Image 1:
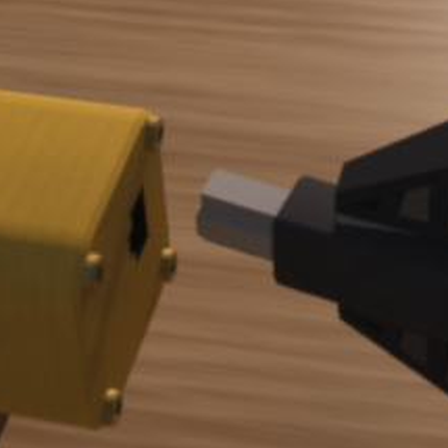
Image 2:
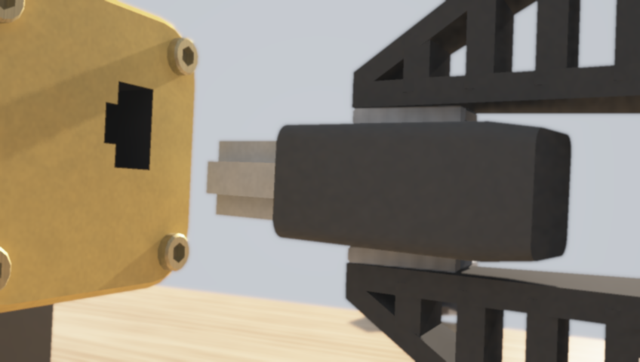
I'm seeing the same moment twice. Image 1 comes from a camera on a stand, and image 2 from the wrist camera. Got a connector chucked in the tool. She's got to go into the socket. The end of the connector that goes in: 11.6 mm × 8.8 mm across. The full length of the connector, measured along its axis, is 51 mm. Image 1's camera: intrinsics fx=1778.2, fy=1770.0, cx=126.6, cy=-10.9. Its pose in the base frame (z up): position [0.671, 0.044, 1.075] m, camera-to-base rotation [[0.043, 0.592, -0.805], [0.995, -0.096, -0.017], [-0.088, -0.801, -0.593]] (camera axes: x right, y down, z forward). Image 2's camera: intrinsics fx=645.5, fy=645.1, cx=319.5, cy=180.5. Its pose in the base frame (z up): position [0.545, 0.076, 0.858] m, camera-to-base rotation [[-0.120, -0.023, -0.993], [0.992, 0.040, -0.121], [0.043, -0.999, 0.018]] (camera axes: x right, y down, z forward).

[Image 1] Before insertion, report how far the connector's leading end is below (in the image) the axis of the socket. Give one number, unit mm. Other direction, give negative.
-5
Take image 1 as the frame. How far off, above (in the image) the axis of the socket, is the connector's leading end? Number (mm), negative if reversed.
5
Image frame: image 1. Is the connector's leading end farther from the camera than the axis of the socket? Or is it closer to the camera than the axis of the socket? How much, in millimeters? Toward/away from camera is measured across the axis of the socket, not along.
15 mm farther
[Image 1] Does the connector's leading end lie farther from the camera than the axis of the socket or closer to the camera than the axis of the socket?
Farther
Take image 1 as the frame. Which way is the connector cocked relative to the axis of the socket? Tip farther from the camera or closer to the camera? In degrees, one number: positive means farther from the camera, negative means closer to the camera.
7
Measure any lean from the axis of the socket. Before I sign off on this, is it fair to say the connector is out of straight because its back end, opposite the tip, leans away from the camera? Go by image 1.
No
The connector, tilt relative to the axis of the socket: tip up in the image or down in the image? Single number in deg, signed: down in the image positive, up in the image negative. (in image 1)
-8
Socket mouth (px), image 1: [139, 224]
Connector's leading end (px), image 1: [209, 204]
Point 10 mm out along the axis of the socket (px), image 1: [197, 233]
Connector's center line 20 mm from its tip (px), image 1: [315, 236]
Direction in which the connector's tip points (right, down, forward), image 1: [-0.88, -0.23, 0.41]
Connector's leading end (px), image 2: [231, 178]
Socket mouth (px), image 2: [134, 127]
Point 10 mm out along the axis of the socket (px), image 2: [189, 126]
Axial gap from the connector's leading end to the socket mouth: 8 mm
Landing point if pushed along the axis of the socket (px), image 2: [191, 176]
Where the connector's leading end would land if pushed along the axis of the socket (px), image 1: [165, 197]
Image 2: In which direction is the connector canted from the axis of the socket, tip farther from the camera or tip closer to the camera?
Farther
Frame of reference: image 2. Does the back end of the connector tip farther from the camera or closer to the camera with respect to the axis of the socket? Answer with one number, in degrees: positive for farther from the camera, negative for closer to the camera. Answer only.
-11
